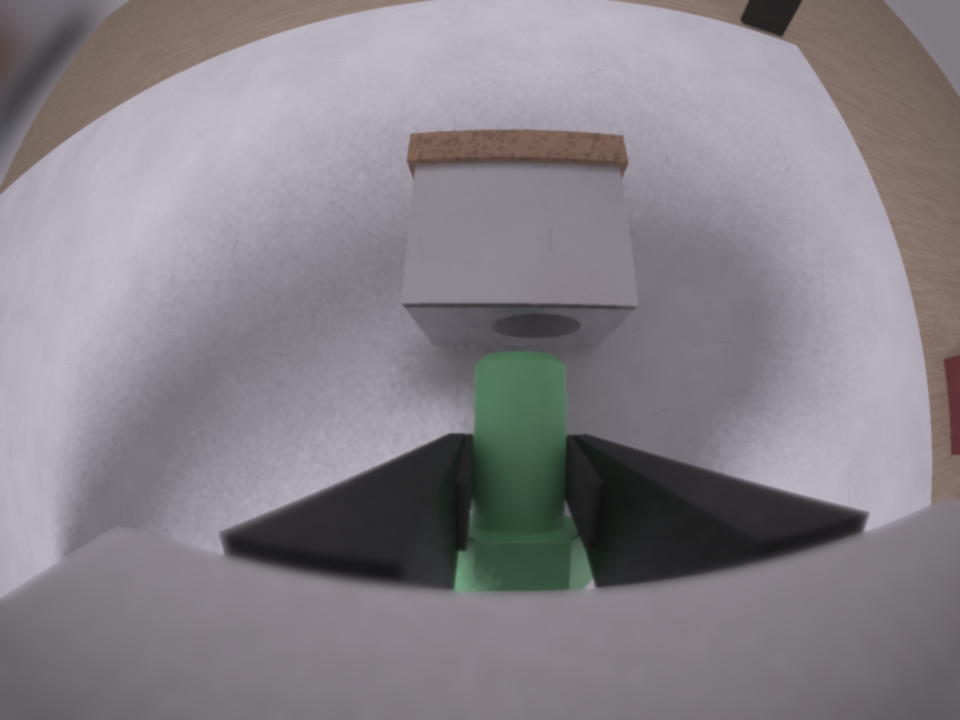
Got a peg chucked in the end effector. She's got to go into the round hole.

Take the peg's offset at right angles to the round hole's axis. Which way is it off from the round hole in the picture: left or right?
Left
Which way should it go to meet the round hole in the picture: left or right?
Right
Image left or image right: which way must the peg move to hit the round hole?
Image right
